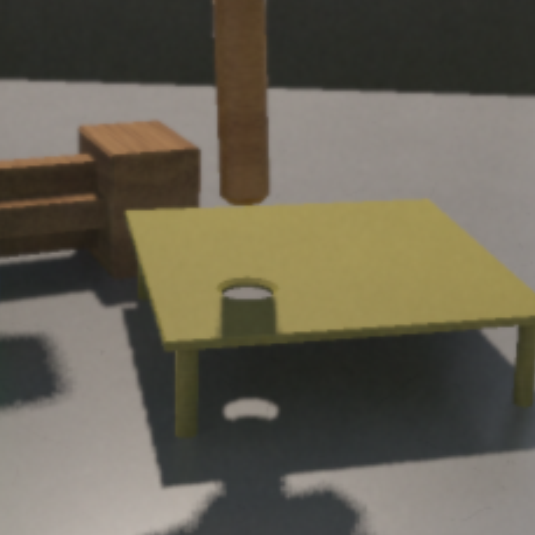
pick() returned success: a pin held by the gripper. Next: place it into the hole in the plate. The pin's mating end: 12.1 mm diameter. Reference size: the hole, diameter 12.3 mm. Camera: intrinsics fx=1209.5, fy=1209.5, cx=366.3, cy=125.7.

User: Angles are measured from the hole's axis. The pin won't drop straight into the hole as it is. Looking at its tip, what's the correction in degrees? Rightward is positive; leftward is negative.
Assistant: -3°

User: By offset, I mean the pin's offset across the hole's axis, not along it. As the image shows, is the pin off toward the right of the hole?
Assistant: No

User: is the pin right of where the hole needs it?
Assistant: no

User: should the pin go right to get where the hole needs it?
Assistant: yes

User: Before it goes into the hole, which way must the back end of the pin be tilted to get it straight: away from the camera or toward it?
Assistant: The back end must be tilted 5° toward the camera.

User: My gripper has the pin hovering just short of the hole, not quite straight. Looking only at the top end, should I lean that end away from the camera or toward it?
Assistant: Toward the camera.

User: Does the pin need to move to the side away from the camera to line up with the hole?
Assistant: No

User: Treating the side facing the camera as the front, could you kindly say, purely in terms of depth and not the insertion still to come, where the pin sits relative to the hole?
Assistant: Behind it

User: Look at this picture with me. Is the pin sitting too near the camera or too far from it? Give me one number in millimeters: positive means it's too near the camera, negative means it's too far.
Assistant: -6.6 mm
